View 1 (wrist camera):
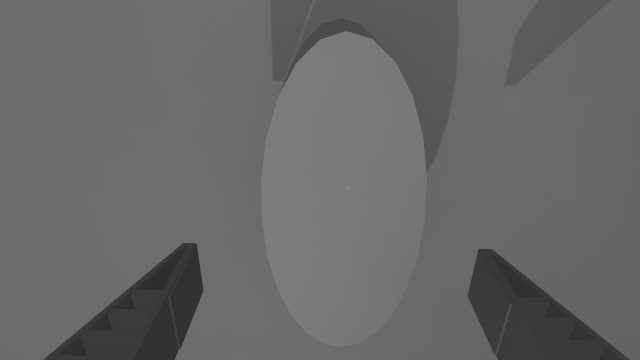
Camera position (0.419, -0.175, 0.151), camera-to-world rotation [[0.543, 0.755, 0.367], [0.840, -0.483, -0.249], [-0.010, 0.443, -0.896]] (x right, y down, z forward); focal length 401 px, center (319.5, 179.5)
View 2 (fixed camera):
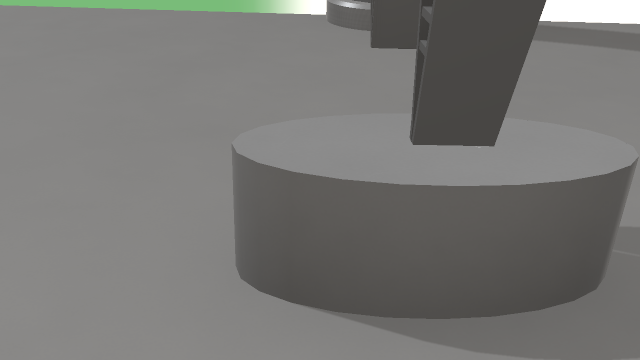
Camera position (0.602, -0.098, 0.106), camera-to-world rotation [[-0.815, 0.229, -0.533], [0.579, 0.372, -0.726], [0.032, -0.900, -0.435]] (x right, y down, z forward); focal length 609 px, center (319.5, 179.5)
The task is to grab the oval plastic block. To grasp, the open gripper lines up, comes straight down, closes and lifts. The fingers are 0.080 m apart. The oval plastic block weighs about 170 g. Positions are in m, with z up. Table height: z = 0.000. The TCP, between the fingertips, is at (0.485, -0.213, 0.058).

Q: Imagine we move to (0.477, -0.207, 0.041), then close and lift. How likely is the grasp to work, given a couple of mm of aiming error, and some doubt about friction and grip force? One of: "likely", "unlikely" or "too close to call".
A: too close to call
